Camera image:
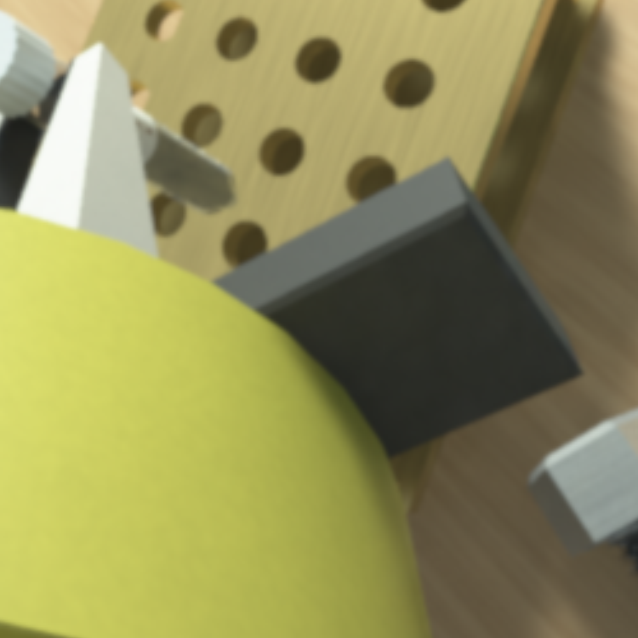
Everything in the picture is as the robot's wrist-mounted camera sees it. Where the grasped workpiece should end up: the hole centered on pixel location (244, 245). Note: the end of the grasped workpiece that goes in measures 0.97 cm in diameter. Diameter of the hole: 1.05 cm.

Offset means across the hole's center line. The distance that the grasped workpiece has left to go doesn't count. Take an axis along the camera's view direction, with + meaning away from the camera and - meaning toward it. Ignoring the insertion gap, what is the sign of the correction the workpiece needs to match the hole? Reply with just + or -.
+
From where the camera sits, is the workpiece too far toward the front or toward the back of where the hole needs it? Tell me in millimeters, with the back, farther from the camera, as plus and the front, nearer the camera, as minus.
-3.6 mm
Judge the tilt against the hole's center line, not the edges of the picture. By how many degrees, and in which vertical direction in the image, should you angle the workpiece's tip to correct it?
2° up
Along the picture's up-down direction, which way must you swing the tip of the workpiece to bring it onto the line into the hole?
Upward
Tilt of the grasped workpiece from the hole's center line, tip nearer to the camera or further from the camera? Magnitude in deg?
1 deg nearer
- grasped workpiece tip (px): (232,201)
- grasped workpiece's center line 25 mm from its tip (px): (166,162)
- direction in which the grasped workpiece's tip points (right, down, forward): [0.50, 0.33, 0.80]
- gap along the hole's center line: 18.2 mm
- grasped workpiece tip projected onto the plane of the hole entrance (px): (272,221)
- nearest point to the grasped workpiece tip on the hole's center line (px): (202,227)
